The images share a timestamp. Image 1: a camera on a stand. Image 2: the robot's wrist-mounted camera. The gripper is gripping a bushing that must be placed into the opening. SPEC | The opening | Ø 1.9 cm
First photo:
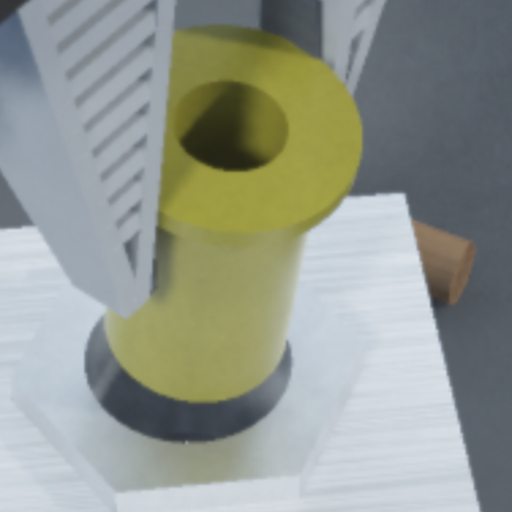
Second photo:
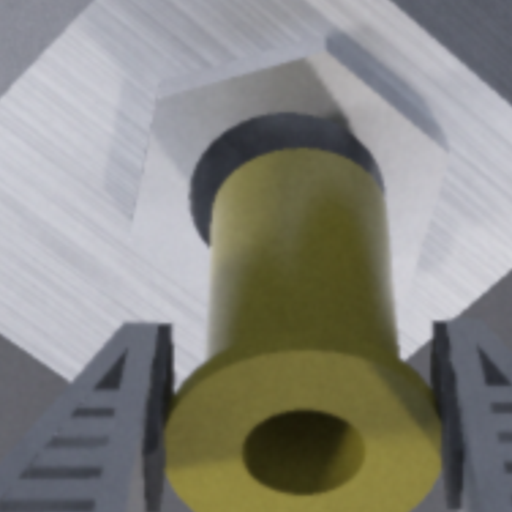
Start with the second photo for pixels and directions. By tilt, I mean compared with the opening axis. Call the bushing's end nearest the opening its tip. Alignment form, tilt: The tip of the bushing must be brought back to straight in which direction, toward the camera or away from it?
The tip must be brought back 7° away from the camera.

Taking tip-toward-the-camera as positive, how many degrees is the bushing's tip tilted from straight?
7 degrees

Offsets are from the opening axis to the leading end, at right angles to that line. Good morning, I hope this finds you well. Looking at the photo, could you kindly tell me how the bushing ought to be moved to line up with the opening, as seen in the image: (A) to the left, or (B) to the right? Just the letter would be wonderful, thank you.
A

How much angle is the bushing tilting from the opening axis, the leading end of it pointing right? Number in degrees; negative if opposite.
0
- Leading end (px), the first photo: (195, 325)
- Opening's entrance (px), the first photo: (188, 359)
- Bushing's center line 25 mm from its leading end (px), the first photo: (225, 153)
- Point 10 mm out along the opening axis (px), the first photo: (187, 287)
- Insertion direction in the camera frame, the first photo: [0.03, 0.76, 0.65]
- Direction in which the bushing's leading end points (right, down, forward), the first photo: [-0.08, 0.70, 0.71]
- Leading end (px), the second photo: (300, 218)
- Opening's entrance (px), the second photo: (287, 199)
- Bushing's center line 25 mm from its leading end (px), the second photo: (303, 417)
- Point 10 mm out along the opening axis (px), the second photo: (286, 257)
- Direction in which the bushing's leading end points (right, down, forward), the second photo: [-0.02, -0.56, 0.83]
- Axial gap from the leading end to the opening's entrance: 3.6 mm
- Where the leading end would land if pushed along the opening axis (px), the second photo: (300, 198)
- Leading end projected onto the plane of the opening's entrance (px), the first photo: (195, 350)

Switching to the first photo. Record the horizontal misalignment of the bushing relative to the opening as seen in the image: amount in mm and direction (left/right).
0.7 mm right

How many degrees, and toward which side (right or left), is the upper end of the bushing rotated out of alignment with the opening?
6° to the right
